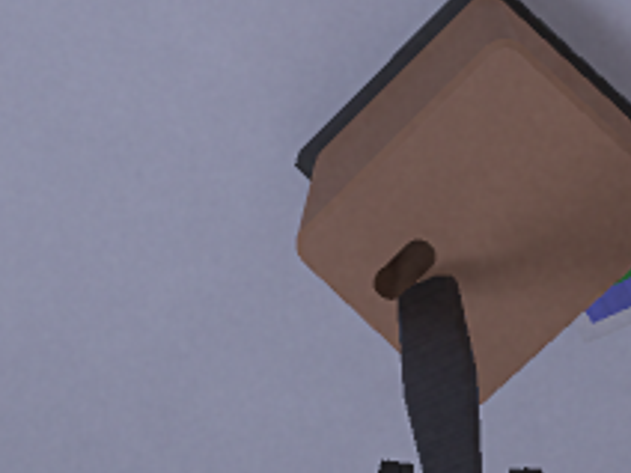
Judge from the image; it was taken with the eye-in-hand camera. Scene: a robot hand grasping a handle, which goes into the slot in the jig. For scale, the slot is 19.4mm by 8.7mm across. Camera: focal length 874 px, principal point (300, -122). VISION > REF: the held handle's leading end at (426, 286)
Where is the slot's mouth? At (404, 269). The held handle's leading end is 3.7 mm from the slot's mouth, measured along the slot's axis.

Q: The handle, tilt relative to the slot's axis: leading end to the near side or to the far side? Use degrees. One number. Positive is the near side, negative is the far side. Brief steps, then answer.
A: If it were straight, the handle would be seen about 30° from end-on
It's seen about 27° from end-on
Its back end leans 30 - 27 = 3° to the near side, so its leading end points to the far side
Answer: -3
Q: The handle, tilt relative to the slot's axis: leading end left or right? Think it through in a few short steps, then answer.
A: Leading end at (426, 286)
50 mm back along its center line: (444, 414)
If it were straight, that would be at (432, 427)
The difference has a component of 12.9 px right
At about 5.19 px/mm, that's 12.9 / 5.19 = 2.5 mm
Its back end leans asin(2.5 / 50) = 3° that way, so its leading end points left
Answer: Left
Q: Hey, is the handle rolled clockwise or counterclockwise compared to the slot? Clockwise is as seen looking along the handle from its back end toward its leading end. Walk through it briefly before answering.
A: Across its leading end, its midline runs from (408, 294) to (443, 278)
Matched to the slot, that would run from (412, 299) to (439, 272)
So it's rolled about 21° clockwise
Answer: Clockwise
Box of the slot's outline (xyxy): [373, 239, 436, 299]
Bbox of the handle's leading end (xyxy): [408, 274, 444, 297]
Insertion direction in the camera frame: [0.12, -0.09, 0.99]
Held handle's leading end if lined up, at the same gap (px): (404, 277)
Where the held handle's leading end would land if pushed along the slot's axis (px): (425, 278)
